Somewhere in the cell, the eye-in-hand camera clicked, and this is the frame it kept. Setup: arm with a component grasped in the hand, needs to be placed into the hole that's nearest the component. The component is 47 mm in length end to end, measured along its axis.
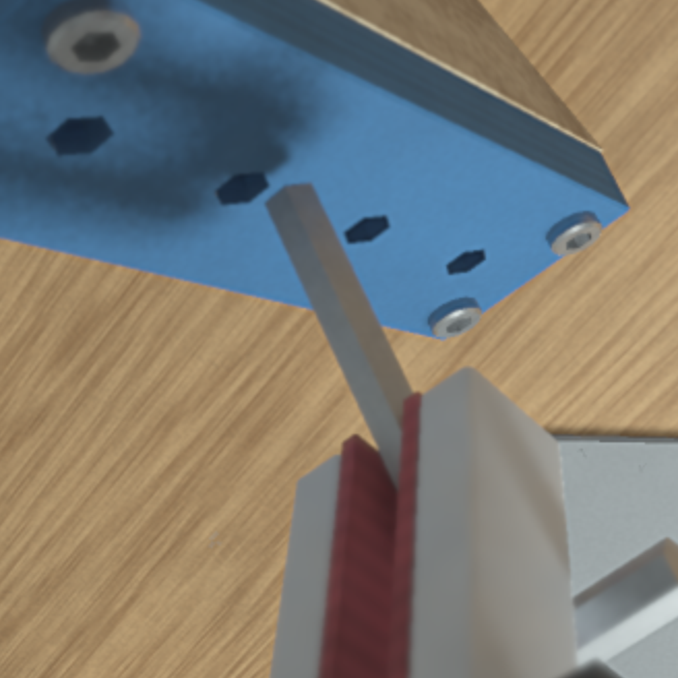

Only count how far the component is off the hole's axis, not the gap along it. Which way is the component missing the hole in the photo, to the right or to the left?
It's missing it to the right.

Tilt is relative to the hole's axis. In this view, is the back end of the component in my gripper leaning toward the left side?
No

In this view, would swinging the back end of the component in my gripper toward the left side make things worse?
No

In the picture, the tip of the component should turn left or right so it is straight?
right

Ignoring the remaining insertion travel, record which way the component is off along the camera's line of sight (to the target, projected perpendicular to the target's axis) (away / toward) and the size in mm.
Toward, 2 mm

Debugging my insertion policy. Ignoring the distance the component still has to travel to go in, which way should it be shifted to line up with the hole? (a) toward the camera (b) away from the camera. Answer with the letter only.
b
